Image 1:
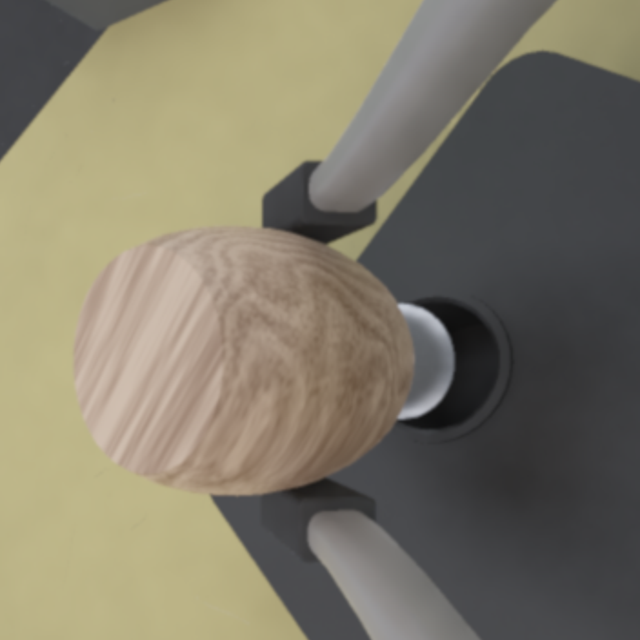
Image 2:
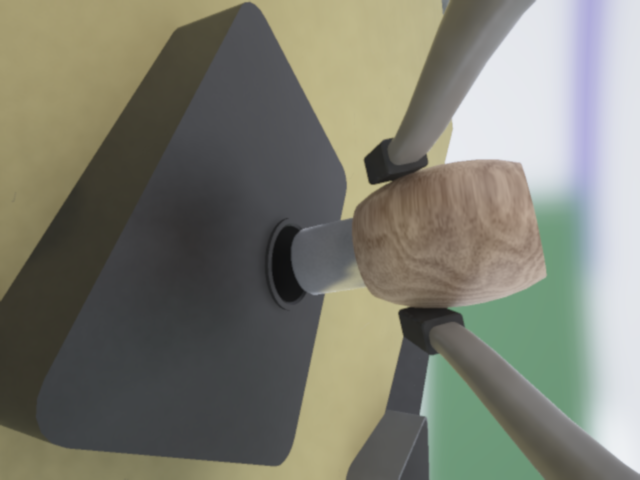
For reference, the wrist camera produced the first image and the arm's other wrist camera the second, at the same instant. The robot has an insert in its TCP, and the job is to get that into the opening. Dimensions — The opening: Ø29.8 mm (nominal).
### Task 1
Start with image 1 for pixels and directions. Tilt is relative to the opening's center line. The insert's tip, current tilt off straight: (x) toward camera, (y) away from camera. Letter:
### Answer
y
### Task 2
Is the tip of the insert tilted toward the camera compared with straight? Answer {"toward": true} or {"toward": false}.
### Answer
{"toward": false}
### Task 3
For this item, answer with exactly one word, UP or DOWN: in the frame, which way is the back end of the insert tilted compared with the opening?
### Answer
DOWN
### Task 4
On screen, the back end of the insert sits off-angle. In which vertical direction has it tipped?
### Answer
Down
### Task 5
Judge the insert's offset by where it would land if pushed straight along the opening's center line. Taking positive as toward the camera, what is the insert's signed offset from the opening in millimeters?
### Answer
-4.3 mm
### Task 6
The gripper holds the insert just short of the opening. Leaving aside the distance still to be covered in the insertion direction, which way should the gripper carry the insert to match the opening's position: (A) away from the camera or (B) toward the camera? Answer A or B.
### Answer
B
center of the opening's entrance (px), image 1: (427, 364)
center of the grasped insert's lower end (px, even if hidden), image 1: (399, 361)
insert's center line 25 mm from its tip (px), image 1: (337, 360)
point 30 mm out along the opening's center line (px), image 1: (354, 339)
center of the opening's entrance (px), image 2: (294, 263)
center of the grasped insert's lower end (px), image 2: (308, 261)
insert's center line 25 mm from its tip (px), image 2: (367, 250)
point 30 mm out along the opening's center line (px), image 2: (367, 263)
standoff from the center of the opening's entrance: 4.1 mm
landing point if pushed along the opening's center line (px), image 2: (299, 261)
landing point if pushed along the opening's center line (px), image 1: (408, 364)
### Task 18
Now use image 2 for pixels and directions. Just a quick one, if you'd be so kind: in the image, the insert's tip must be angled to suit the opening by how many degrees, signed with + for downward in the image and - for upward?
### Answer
-9°
